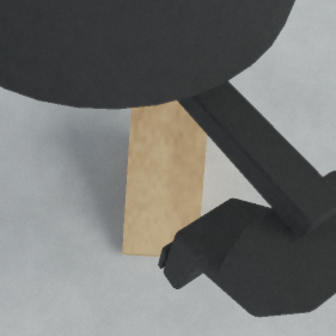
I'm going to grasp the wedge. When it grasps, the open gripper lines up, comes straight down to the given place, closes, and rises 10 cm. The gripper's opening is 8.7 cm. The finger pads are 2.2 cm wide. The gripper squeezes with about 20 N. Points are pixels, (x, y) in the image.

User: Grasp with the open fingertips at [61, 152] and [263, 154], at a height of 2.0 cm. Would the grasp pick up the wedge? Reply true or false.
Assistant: true
